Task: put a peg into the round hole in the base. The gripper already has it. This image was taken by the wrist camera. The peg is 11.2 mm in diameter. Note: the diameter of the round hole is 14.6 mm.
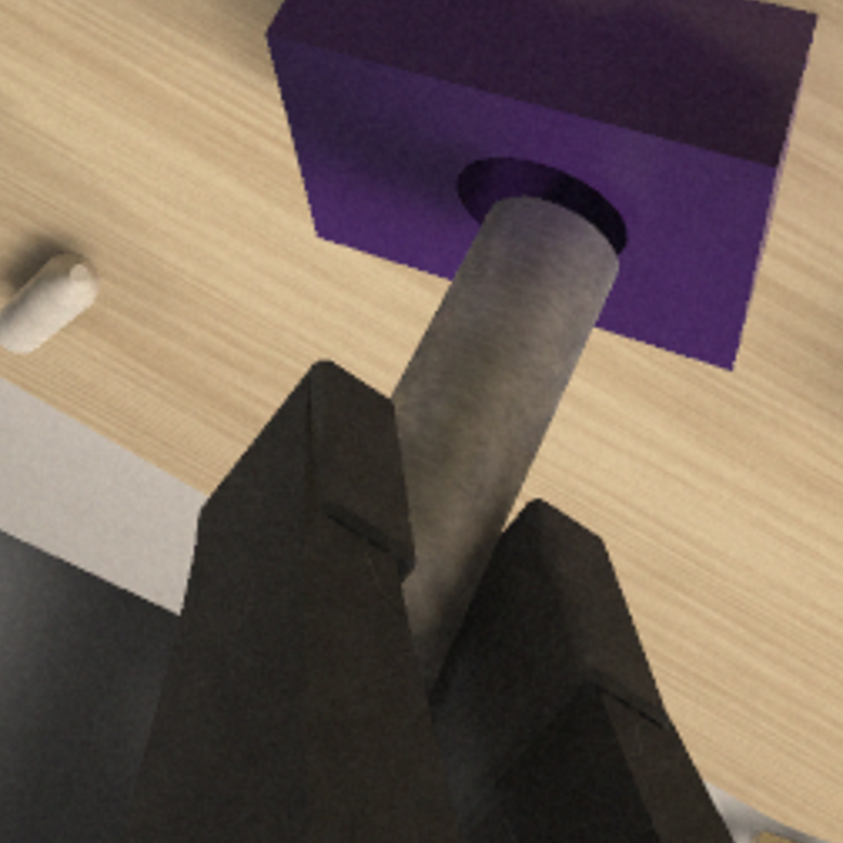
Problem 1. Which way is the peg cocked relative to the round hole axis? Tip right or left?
Right
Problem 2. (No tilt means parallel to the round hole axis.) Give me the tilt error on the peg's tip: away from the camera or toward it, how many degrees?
Away from the camera, 2°
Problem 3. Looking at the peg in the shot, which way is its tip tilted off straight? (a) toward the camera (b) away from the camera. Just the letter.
b
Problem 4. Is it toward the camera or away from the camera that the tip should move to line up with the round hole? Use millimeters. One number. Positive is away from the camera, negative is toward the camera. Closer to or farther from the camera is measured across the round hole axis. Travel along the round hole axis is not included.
0
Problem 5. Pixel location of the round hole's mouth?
[540, 212]
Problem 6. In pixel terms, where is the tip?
[554, 238]
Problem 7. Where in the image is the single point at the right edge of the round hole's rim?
[625, 246]
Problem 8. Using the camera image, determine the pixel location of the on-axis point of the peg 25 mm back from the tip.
[422, 508]
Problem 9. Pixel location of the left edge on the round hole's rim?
[457, 179]
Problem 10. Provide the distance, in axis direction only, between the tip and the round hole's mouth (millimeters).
2 mm
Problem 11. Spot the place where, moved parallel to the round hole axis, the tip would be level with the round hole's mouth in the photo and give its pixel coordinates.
[560, 221]
